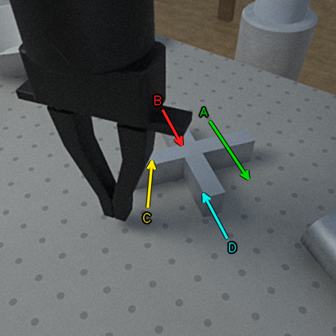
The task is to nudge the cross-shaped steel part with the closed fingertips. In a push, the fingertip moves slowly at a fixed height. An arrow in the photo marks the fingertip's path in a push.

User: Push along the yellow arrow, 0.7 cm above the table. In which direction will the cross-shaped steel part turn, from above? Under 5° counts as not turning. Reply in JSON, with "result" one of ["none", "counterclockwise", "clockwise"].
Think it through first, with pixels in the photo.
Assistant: The push goes from (147, 206) to (151, 161).
In the photo, it goes mostly up.
The center of mass is at (189, 159). Projected to the push's height, it's at (188, 164).
The push's line passes left of the center of mass.
Pushing up, left of the center of mass, turns it clockwise.
Answer: {"result": "clockwise"}
